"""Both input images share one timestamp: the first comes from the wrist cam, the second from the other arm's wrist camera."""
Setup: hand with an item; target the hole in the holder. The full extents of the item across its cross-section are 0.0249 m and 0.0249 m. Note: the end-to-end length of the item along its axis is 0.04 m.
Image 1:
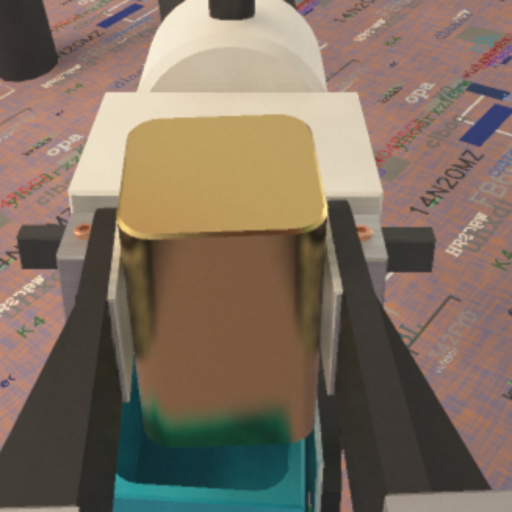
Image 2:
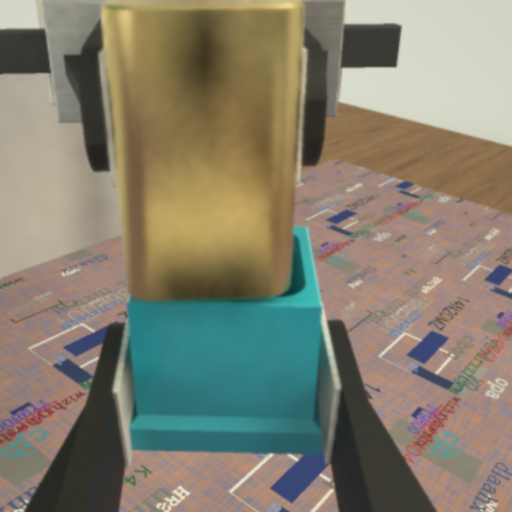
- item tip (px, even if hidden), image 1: (228, 376)
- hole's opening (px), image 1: (204, 408)
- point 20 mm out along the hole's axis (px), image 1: (199, 314)
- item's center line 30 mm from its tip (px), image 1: (222, 226)
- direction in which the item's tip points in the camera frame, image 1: [0.03, 0.82, 0.56]
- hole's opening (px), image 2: (227, 259)
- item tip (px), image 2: (207, 262)
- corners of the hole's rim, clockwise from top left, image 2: (163, 228), (297, 229), (308, 298), (141, 295)
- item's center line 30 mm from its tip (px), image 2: (203, 72)
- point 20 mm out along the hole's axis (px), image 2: (227, 144)
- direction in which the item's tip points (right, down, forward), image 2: [0.01, 0.88, 0.48]
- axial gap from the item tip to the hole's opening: 2 mm
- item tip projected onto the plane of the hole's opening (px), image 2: (207, 272)
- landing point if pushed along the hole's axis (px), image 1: (228, 383)
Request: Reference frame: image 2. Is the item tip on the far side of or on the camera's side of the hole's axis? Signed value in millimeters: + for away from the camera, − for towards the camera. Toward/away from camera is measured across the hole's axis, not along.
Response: -5
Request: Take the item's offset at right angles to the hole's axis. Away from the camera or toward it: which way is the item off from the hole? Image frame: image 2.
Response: toward
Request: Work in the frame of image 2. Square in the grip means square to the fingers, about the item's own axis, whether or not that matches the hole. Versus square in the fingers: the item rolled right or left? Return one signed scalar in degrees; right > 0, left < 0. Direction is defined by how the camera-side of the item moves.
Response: 0
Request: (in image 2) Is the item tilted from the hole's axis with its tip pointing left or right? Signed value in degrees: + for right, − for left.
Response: 0
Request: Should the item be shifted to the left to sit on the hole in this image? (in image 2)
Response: No
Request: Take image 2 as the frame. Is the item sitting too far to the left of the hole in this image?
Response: Yes
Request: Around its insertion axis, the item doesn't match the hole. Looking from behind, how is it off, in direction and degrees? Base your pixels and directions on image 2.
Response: Counter-clockwise by 6°
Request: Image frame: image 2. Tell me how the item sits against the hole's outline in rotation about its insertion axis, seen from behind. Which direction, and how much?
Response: Counterclockwise, 6 degrees
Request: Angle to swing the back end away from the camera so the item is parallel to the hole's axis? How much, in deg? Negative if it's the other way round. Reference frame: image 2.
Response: 0
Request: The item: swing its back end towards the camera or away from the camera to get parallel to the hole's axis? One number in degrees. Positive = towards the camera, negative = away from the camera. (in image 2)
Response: 0
